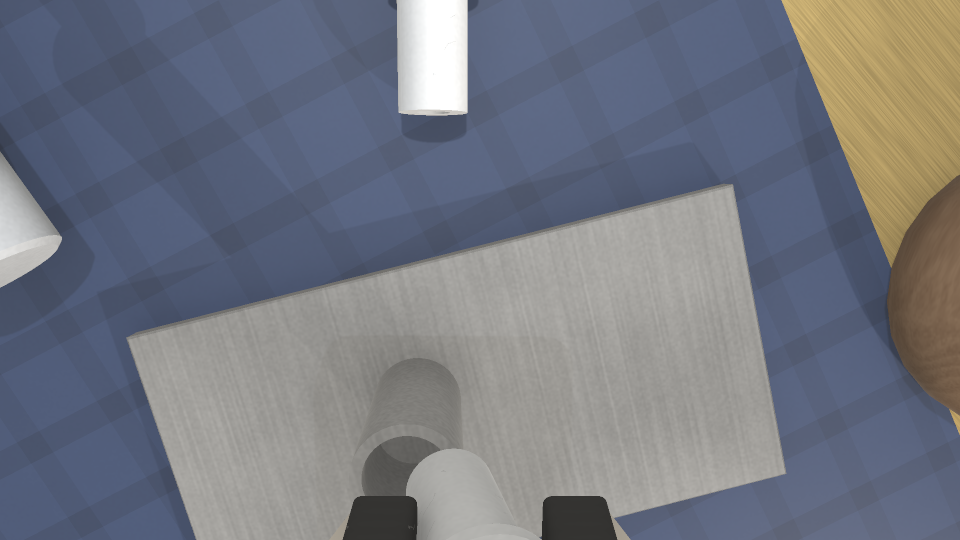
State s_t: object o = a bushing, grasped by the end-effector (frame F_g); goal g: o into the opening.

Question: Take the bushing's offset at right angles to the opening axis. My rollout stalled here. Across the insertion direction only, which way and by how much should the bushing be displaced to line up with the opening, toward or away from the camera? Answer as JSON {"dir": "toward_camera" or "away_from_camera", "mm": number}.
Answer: {"dir": "away_from_camera", "mm": 1}

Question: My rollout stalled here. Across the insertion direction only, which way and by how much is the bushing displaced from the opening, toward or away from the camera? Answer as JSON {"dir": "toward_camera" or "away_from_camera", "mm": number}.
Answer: {"dir": "toward_camera", "mm": 1}

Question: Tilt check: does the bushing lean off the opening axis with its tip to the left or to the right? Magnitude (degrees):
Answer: 9 degrees left

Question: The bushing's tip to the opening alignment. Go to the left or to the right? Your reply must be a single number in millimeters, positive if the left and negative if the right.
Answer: 6

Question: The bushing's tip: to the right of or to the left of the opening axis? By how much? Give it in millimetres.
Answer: 6 mm right
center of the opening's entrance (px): x=407, y=479
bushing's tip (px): x=449, y=490
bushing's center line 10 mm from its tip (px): x=463, y=529
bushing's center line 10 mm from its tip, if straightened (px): x=450, y=529
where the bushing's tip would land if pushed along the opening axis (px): x=449, y=476
